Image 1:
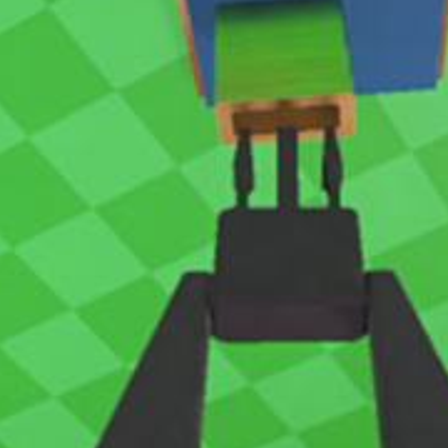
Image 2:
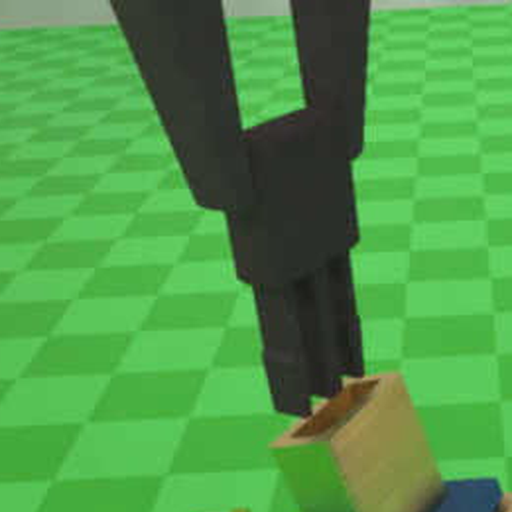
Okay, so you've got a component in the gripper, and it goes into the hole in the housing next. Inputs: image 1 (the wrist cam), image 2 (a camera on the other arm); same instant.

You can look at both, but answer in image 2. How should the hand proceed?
Tilt the component's tail end 14° left and 10° to the far side, pivoting on its tip. Twist it 3° counterclockwise, as seen from its tail end. Move the component 1.6 mm right and 1.5 mm to the near side. Then slide it straight in.
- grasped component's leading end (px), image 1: (287, 140)
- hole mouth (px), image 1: (286, 120)
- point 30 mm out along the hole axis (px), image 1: (294, 247)
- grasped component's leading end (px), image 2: (321, 392)
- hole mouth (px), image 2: (336, 407)
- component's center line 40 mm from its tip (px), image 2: (289, 182)
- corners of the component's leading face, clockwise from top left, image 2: (273, 411), (333, 368), (366, 375), (306, 419)
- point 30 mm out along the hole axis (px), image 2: (273, 260)
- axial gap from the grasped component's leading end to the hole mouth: 3.5 mm
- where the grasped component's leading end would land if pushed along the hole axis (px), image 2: (328, 408)
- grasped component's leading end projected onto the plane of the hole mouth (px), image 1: (286, 127)
